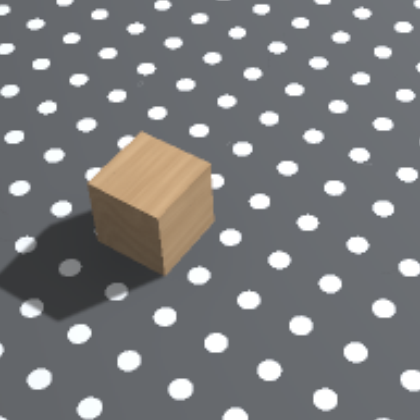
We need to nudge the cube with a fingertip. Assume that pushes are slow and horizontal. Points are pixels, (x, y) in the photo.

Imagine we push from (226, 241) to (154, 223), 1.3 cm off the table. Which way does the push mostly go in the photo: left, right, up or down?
left

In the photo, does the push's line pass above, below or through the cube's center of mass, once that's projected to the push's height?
Below it

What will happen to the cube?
It slides, and turns clockwise by about 25° (seen from above).
